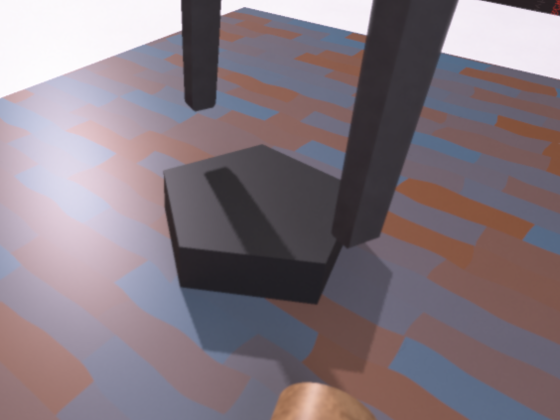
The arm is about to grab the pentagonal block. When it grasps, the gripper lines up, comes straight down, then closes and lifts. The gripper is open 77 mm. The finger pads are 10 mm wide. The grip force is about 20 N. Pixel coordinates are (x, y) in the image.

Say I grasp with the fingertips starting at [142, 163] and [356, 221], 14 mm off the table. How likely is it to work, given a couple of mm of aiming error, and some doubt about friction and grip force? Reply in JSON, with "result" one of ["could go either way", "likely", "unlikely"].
{"result": "could go either way"}
